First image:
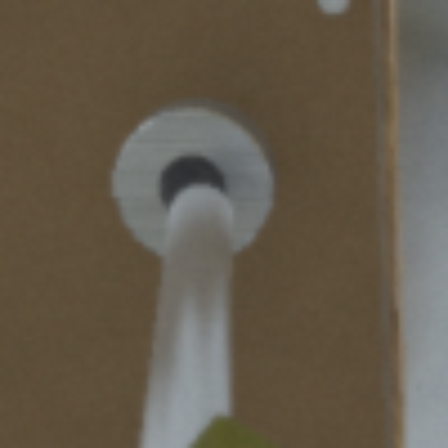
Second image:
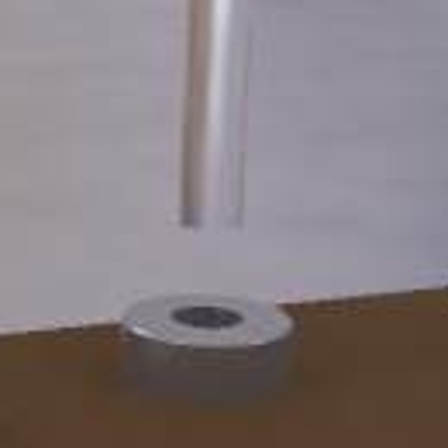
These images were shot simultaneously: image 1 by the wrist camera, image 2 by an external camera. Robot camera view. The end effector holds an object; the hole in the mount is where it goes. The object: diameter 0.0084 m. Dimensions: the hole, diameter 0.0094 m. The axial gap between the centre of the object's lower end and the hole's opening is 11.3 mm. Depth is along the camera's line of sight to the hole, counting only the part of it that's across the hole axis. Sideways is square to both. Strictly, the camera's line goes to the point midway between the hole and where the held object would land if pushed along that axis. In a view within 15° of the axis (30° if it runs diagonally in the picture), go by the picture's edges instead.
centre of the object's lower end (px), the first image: (201, 215)
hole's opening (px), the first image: (192, 187)
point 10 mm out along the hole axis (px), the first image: (182, 204)
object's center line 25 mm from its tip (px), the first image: (196, 279)
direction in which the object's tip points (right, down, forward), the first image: [0.01, -0.21, 0.98]
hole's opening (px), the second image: (207, 317)
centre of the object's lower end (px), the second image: (209, 225)
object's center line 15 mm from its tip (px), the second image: (215, 107)
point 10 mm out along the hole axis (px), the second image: (211, 241)
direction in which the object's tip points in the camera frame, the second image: [-0.05, 0.99, 0.13]
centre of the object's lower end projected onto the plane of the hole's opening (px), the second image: (205, 310)
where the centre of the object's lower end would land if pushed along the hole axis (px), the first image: (211, 195)
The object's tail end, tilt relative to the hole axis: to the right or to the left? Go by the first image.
right
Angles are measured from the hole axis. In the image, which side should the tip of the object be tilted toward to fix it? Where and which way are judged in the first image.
Right
